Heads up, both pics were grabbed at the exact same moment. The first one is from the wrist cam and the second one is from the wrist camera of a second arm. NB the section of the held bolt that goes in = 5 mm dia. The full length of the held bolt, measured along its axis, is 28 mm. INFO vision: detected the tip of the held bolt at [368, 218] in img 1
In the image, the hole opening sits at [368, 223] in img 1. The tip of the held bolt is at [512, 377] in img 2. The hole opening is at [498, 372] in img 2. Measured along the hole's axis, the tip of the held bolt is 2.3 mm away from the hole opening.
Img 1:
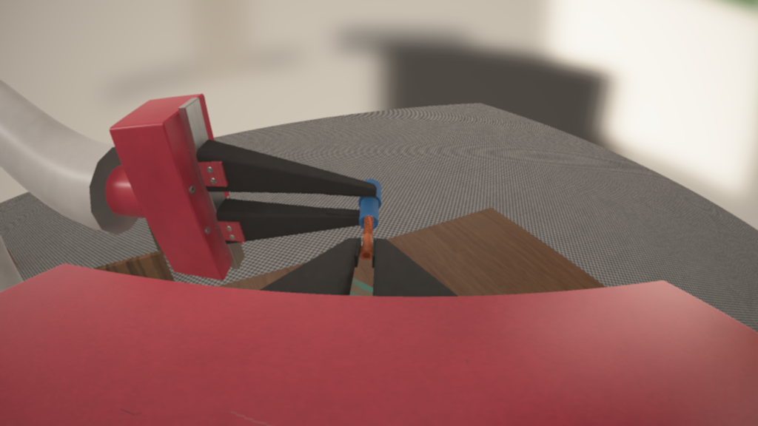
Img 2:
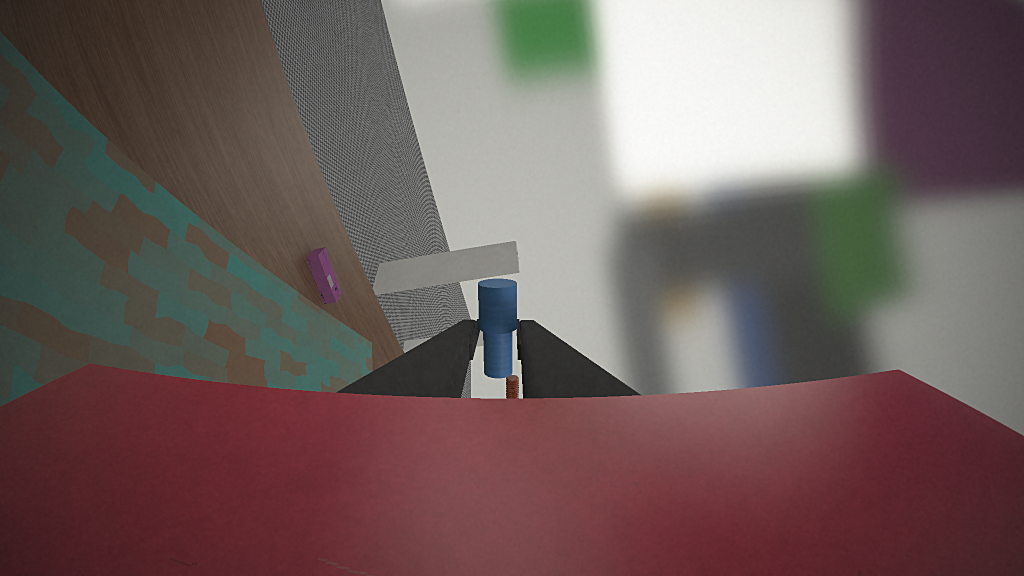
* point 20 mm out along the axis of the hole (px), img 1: [367, 248]
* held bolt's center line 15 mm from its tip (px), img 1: [367, 237]
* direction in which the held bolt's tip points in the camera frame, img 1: [0.02, -0.63, 0.77]
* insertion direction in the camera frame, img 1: [0.01, -0.63, 0.77]
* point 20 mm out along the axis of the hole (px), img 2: [498, 417]
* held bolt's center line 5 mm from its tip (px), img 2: [512, 389]
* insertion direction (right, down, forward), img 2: [0.00, -0.97, -0.25]
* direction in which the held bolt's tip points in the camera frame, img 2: [0.00, -0.97, -0.24]
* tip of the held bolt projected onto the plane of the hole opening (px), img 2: [512, 371]
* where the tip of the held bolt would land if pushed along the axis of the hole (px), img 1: [369, 215]
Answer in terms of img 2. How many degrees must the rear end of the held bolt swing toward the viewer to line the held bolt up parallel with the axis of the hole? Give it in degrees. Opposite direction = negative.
0
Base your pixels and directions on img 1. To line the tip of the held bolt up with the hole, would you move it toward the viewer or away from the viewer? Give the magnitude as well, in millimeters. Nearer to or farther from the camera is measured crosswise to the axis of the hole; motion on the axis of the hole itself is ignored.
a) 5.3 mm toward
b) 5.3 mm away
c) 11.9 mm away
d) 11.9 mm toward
b
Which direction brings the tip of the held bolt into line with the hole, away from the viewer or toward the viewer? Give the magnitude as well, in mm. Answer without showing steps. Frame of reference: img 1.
5.3 mm away
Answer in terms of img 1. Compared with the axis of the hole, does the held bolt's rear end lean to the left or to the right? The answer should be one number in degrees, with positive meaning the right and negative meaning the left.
0
